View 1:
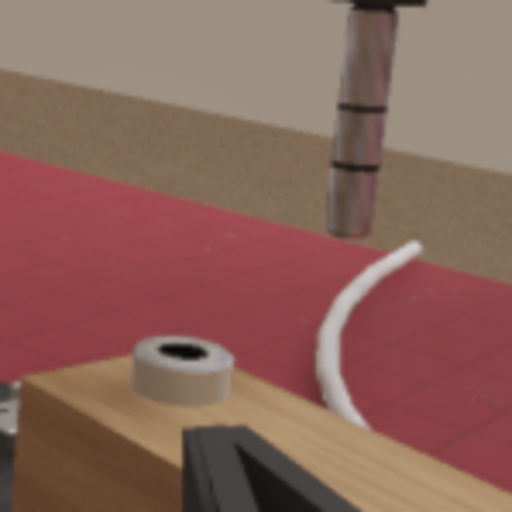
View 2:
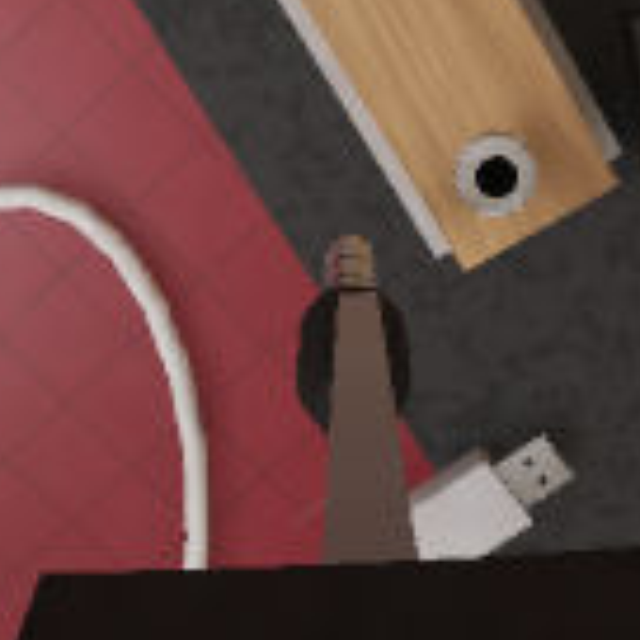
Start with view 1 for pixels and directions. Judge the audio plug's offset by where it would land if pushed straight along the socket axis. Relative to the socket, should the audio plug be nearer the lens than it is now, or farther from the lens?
Nearer
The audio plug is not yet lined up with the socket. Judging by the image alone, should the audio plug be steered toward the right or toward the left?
Toward the left
